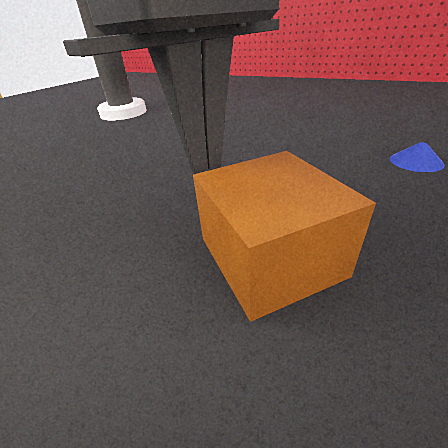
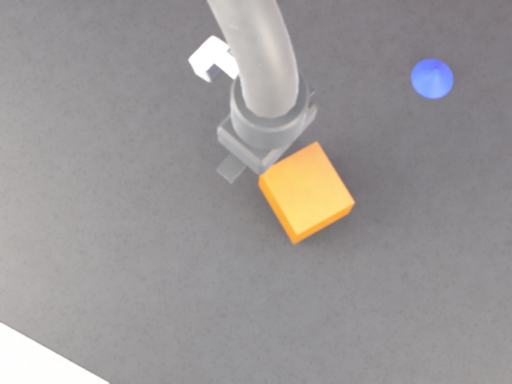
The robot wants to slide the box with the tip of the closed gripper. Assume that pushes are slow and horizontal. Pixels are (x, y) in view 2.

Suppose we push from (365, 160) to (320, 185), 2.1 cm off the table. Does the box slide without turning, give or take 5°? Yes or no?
Yes
